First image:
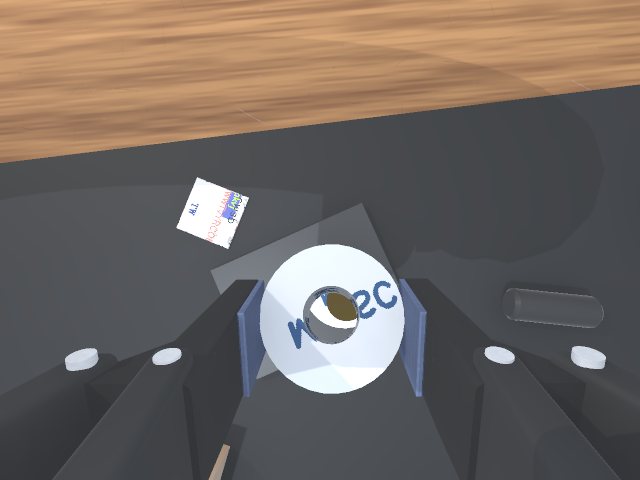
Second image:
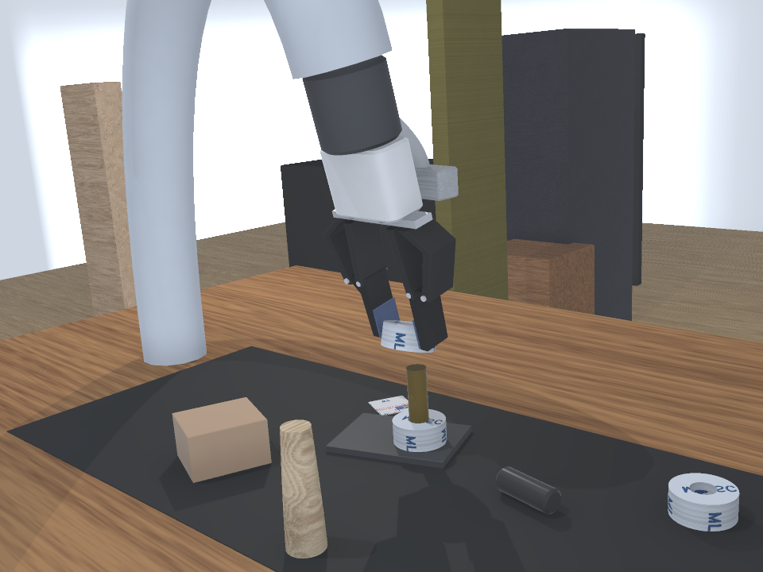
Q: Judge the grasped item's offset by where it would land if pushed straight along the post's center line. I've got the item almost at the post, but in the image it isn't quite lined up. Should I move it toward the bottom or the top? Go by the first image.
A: top
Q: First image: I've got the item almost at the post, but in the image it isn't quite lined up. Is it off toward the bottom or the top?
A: bottom
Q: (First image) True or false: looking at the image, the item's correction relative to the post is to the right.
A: True
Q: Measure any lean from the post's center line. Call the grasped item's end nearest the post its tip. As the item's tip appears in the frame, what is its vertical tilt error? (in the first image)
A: Tip tilted down
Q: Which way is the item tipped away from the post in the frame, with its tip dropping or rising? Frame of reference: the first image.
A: dropping
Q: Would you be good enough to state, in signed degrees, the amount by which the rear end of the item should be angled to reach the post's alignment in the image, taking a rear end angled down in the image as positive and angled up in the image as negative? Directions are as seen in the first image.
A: +14°
